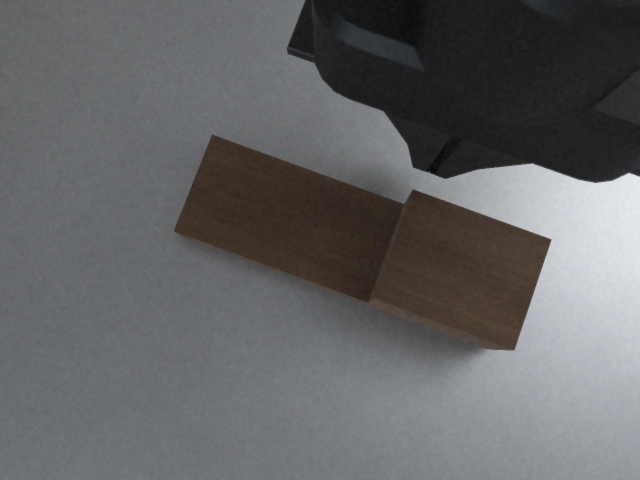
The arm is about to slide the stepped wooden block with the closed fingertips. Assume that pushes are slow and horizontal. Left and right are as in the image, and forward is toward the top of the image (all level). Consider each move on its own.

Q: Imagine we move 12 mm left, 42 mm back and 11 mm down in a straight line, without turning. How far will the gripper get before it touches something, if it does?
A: About 13 mm

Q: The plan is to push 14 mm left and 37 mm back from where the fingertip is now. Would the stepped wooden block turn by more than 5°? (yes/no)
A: no

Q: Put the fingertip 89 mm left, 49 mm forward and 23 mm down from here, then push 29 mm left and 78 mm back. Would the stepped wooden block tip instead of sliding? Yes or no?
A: No

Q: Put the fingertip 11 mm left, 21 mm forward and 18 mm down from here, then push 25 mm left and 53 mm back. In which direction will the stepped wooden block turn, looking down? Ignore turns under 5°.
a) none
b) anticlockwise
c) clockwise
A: b

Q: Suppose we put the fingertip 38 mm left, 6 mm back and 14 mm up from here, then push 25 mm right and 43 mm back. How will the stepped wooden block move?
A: It slides along with almost no turn.

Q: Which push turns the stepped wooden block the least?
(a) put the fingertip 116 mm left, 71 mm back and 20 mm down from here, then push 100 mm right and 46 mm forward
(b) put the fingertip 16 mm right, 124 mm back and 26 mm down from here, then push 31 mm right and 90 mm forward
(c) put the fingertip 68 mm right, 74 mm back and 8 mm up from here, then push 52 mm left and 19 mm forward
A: (c)

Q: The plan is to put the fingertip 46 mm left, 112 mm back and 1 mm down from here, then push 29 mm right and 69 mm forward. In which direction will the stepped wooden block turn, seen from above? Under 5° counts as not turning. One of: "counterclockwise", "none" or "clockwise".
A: none

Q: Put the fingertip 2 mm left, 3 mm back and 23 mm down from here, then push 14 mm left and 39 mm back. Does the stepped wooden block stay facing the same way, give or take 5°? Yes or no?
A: Yes

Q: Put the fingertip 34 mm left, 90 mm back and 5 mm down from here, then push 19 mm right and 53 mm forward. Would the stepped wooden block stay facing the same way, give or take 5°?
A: Yes

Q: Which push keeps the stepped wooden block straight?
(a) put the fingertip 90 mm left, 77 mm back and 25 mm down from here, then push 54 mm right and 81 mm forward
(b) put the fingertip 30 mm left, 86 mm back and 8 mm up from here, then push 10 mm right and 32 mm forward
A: (b)

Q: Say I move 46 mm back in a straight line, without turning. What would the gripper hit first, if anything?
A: The stepped wooden block

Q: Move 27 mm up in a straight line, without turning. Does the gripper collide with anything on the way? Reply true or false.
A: false
